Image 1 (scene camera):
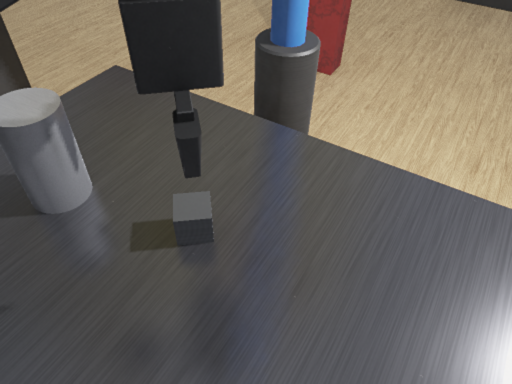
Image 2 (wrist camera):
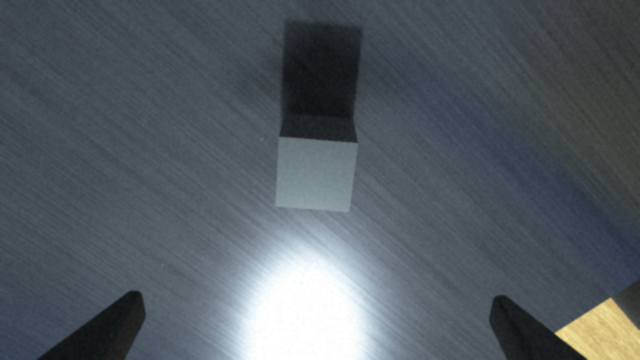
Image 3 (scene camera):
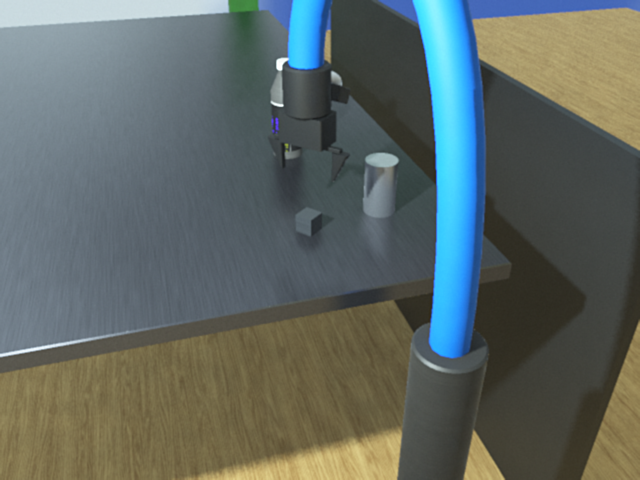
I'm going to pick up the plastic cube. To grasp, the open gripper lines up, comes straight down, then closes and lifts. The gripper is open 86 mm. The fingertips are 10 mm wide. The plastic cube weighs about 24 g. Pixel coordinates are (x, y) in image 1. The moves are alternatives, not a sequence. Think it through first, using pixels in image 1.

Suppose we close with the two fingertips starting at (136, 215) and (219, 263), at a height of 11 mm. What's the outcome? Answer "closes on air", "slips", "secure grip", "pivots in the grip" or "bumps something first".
Way in: clear.
The fingers overlap it by 19 mm from their tips.
They meet a corner or a slope.
That's too steep for friction to hold.
Answer: slips

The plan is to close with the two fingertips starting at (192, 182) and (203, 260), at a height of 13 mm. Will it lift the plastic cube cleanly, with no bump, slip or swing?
Way in: clear.
The fingers overlap it by 17 mm from their tips.
Width at the pads: 29 mm
Once gripped, the pads press on it head-on.
Weight: about 24 g
Center of mass: (193, 218), 3 mm horizontally from the middle of where it's gripped
The pads can hold that.
Answer: Yes.

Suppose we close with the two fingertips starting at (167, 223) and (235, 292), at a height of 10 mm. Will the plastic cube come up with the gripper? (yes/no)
Way in: clear.
The fingers overlap it by 20 mm from their tips.
They only catch its edge, so the first finger pushes it aside.
Answer: no

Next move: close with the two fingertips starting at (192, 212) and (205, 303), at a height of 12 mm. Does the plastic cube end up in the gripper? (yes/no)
Way in: a finger hits the plastic cube at (195, 197).
Answer: no

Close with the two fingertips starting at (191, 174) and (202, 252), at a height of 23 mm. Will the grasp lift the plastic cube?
Way in: clear.
The fingers overlap it by 7 mm from their tips.
Width at the pads: 29 mm
Once gripped, the pads press on it head-on.
Weight: about 24 g
Center of mass: (193, 218), 3 mm horizontally from the middle of where it's gripped
The pads can hold that.
Answer: Yes.

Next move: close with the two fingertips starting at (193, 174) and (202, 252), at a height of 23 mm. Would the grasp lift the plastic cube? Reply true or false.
Way in: clear.
The fingers overlap it by 7 mm from their tips.
Width at the pads: 29 mm
Once gripped, the pads press on it head-on.
Weight: about 24 g
Center of mass: (193, 218), 4 mm horizontally from the middle of where it's gripped
The pads can hold that.
Answer: true

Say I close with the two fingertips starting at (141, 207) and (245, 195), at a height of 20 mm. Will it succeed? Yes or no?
Way in: clear.
The fingers overlap it by 10 mm from their tips.
Width at the pads: 29 mm
Once gripped, the pads press on it head-on.
Weight: about 24 g
Center of mass: (193, 218), 13 mm horizontally from the middle of where it's gripped
The pads can hold that.
Answer: Yes

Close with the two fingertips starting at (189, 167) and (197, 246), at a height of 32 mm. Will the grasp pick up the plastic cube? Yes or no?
Way in: clear.
Between the pads: nothing. They close 2 mm short of it.
Answer: No
